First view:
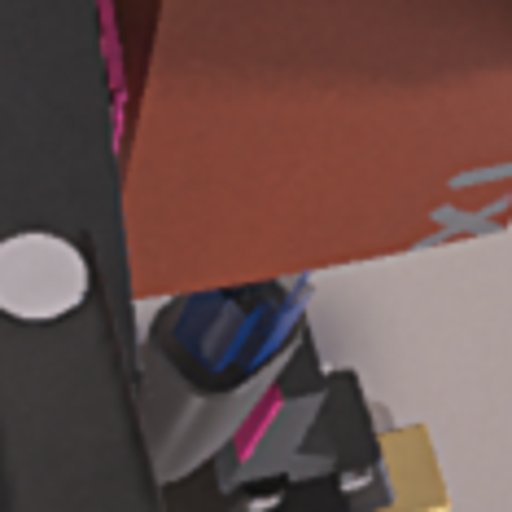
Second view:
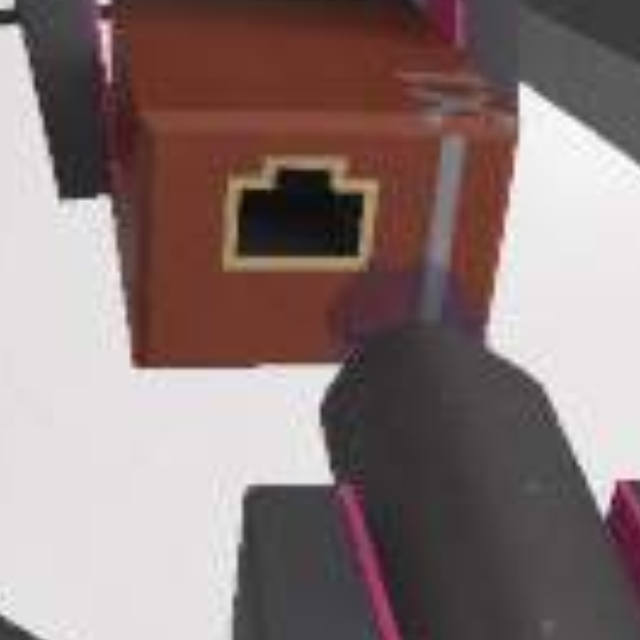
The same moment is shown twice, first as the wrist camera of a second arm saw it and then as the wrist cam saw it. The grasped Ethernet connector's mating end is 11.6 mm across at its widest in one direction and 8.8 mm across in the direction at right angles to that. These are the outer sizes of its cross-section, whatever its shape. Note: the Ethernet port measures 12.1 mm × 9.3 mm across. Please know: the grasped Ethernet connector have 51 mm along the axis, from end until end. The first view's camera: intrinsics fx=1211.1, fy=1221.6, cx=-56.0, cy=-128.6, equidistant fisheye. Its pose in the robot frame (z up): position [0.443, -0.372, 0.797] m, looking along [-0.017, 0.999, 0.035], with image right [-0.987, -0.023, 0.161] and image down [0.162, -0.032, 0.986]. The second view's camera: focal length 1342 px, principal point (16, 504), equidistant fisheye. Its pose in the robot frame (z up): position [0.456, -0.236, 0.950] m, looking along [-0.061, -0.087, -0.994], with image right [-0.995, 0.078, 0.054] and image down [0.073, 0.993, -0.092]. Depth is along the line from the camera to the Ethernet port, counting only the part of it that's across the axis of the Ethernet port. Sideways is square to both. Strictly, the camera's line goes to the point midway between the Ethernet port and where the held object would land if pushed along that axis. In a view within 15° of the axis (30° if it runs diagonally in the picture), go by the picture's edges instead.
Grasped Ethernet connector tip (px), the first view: (263, 263)
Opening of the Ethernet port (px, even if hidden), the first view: (245, 177)
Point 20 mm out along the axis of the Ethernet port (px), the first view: (207, 280)
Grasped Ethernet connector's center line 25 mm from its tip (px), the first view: (208, 361)
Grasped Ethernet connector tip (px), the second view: (400, 313)
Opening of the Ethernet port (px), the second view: (300, 223)
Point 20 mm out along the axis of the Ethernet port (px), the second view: (342, 327)
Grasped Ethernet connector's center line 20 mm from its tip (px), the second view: (449, 451)
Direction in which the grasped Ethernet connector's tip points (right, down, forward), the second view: [0.06, -0.61, 0.79]
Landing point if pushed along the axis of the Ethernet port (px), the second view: (356, 222)
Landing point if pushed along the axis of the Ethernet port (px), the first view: (304, 169)

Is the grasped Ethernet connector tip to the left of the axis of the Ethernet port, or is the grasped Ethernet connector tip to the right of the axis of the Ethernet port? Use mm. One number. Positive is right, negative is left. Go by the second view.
5

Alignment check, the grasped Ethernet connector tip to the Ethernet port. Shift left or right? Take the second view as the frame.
Left

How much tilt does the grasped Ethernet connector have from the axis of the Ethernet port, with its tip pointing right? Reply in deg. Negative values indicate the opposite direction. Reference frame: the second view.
3

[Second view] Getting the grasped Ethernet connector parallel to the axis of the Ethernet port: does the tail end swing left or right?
Right

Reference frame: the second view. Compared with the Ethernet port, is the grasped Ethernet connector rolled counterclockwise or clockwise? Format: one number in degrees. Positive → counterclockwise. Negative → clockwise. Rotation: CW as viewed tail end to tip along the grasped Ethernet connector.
-29

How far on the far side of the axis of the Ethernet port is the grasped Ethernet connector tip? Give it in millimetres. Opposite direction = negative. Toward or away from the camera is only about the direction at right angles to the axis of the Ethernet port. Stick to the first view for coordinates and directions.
3

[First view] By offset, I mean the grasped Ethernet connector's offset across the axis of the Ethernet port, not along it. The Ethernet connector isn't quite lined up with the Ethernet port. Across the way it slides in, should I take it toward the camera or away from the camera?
toward
